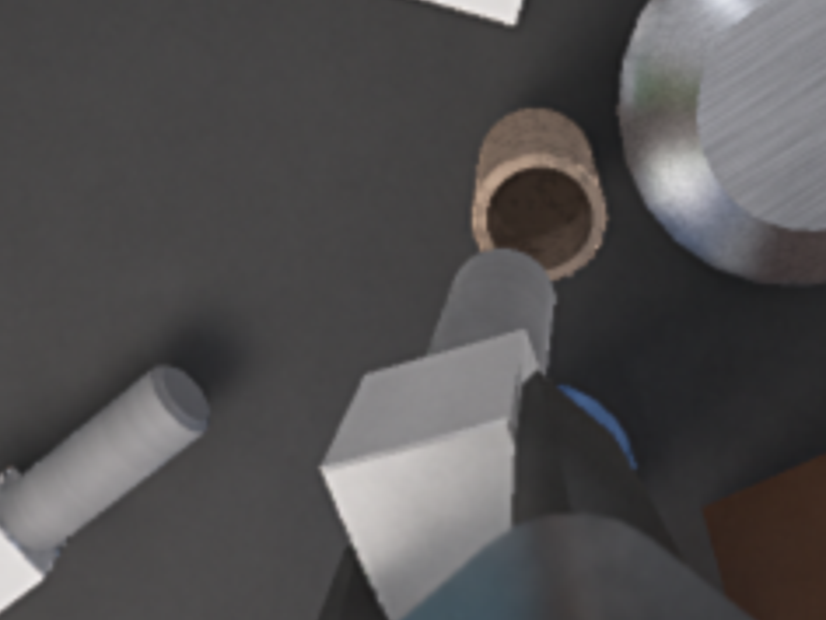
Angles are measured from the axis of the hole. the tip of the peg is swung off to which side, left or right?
right
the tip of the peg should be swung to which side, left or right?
left
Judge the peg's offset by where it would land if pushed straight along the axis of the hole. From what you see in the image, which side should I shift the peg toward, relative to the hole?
The right
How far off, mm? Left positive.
6 mm
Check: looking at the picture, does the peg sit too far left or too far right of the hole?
Too far left
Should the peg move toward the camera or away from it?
toward
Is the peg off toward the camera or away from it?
away
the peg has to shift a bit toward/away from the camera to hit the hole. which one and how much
toward, 11 mm
